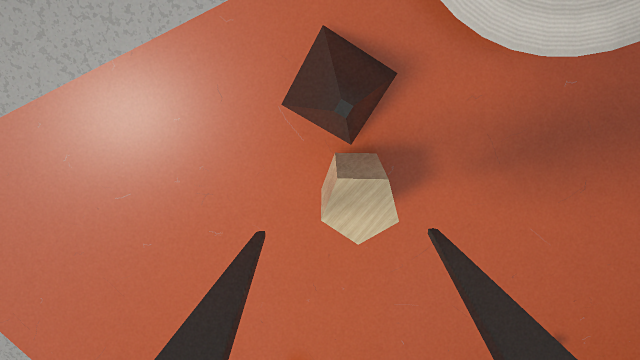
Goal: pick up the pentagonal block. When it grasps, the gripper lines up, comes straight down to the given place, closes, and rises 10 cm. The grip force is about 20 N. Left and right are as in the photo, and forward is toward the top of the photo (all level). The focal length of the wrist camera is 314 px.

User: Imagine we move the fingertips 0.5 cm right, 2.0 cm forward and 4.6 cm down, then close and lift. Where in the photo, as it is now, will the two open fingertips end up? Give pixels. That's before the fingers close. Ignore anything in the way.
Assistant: (284, 162) and (417, 160)

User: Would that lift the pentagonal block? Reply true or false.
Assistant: true

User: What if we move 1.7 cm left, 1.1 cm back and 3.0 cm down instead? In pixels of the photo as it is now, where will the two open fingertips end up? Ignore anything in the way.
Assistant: (247, 220) and (380, 218)

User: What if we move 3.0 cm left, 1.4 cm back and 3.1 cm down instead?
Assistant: (225, 224) and (357, 221)

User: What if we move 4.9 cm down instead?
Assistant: (278, 190) and (404, 188)

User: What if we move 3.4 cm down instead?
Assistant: (275, 201) and (410, 199)
